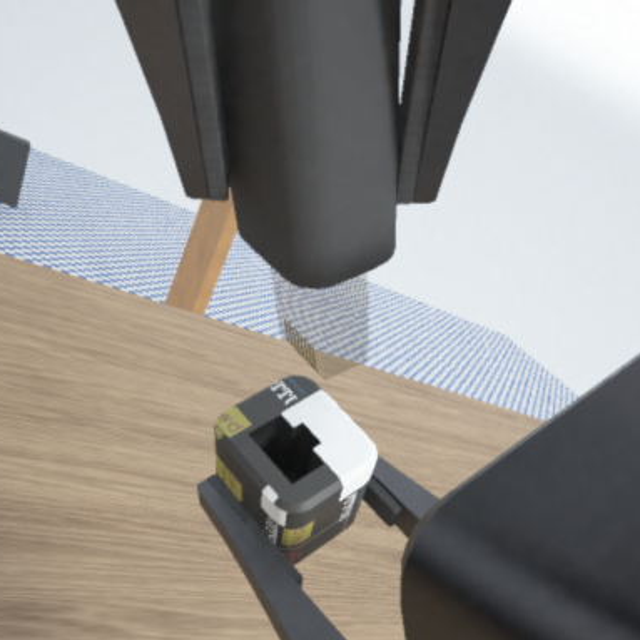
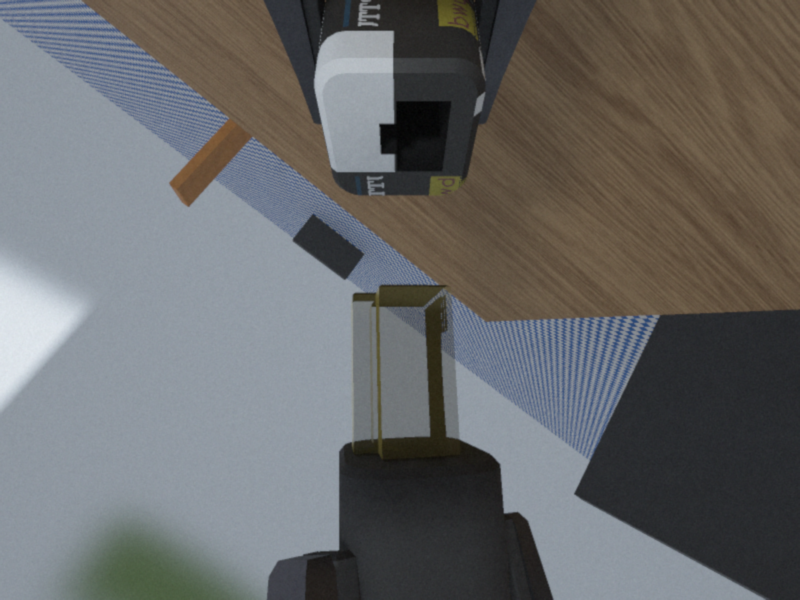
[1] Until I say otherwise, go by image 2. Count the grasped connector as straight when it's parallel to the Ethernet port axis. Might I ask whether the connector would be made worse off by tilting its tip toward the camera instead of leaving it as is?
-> Yes

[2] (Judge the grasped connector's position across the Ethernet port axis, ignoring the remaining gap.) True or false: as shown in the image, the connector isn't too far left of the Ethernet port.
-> False

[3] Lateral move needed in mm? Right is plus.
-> 2.3 mm

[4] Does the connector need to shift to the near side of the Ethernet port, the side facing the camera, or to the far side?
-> far
